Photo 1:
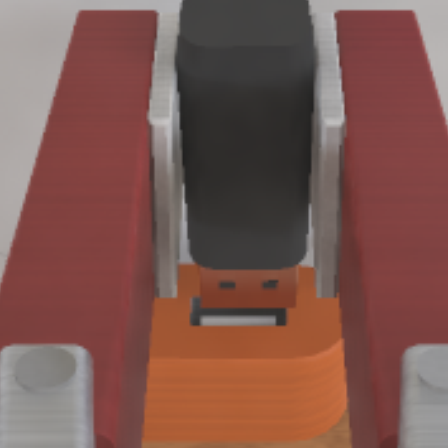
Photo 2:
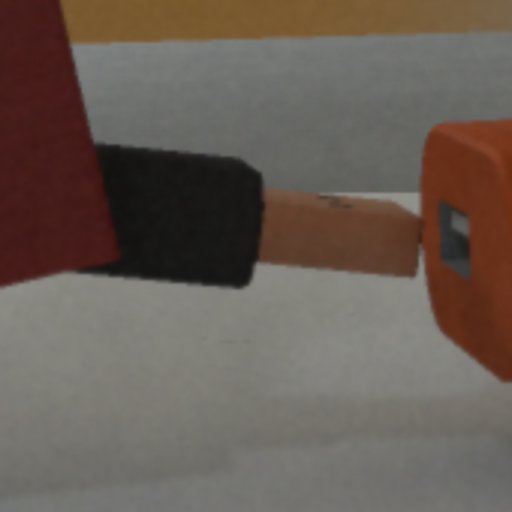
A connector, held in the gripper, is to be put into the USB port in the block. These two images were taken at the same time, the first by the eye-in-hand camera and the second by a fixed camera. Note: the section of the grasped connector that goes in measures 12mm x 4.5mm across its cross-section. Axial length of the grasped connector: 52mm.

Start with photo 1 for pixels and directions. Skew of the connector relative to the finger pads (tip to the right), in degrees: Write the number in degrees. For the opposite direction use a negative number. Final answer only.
0

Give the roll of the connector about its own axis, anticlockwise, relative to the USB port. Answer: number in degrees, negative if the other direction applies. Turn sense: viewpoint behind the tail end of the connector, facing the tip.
0

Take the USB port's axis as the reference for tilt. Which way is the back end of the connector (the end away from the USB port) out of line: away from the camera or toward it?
Toward it

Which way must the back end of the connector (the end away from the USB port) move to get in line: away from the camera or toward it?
Away from the camera
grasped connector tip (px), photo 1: [248, 293]
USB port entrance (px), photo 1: [238, 311]
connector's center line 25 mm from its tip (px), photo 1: [247, 176]
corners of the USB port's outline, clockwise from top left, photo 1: [191, 296], [286, 296], [287, 326], [190, 325]
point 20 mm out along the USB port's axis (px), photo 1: [238, 201]
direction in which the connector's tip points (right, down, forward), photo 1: [0.01, 0.63, 0.78]
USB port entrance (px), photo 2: [453, 238]
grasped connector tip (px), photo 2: [406, 239]
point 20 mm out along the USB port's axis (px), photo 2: [185, 255]
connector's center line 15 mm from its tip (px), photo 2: [206, 219]
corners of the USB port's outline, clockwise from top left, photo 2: [437, 197], [468, 214], [470, 281], [440, 260]
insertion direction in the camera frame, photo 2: [0.97, -0.06, 0.23]
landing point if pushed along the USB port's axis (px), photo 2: [450, 236]
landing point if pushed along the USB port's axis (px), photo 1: [248, 311]
